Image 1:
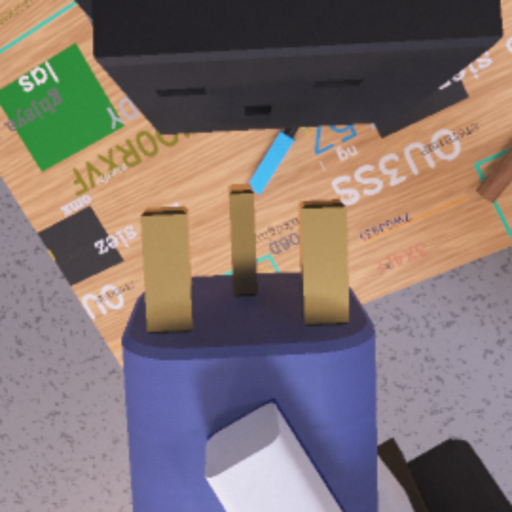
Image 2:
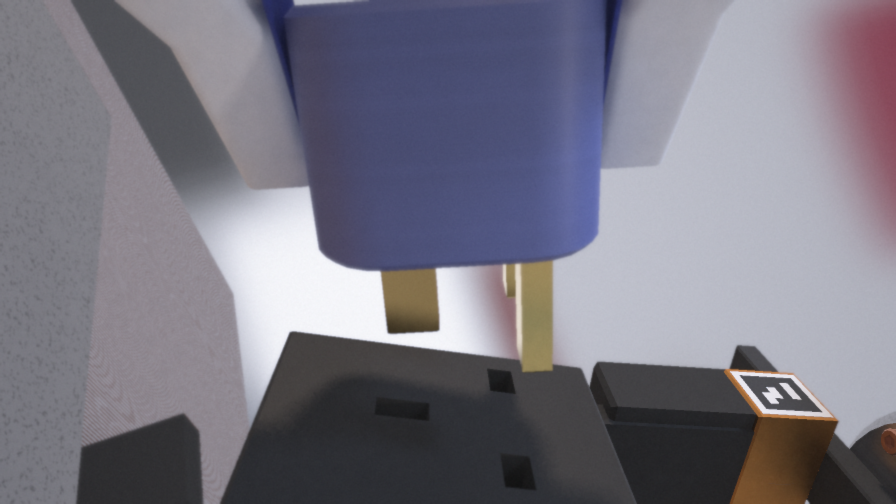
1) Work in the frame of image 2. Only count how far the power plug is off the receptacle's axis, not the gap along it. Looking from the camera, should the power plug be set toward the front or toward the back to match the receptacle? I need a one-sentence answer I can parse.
It should be set toward the front.
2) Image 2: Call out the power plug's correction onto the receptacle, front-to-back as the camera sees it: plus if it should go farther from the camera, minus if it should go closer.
-3.3 mm
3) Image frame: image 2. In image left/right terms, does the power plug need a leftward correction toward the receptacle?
No
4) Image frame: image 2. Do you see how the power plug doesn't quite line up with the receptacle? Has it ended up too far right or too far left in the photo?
It's ended up too far left.
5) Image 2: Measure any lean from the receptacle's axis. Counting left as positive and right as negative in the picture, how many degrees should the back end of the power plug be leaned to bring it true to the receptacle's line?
-13°
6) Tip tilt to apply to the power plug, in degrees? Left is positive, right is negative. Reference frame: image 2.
+13°
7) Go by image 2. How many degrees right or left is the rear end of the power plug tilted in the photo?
13° left.
